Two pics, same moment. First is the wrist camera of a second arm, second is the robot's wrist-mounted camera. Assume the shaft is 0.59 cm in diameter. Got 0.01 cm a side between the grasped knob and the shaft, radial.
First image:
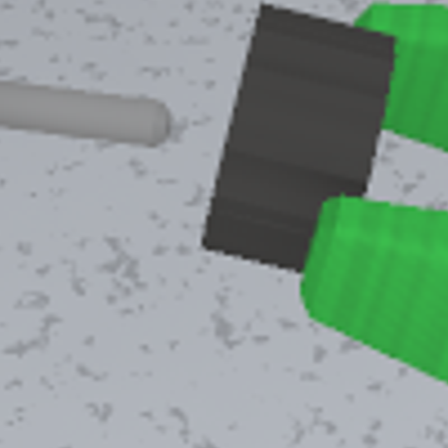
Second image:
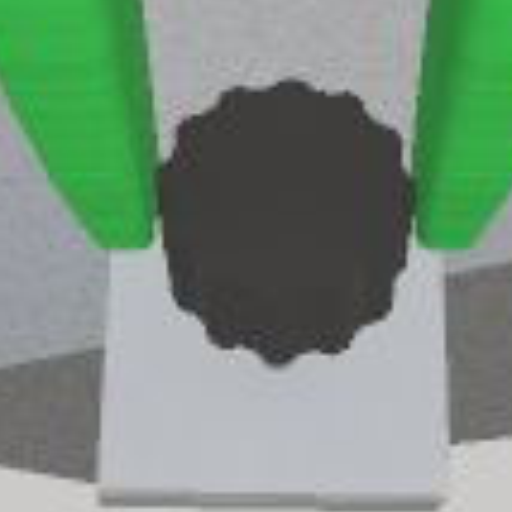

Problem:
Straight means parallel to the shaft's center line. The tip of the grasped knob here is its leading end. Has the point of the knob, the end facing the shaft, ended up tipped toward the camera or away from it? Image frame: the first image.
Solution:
Toward the camera

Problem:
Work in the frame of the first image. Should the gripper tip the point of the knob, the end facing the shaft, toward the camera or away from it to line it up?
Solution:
Away from it

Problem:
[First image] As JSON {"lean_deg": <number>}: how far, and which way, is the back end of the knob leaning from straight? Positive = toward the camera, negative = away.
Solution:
{"lean_deg": -11}

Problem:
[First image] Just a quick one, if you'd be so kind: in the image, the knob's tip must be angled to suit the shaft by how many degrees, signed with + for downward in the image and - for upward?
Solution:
+7°

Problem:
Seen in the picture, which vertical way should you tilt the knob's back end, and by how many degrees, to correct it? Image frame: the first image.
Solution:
Up, 7°

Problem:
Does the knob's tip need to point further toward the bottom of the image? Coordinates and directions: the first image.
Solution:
Yes

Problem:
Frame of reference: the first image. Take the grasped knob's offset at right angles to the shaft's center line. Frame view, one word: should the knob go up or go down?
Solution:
down

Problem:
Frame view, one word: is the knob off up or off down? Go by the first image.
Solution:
up

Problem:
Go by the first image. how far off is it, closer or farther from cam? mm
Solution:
farther, 2.4 mm

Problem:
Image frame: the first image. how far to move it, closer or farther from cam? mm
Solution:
closer, 2.4 mm

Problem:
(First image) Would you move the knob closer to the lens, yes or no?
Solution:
Yes
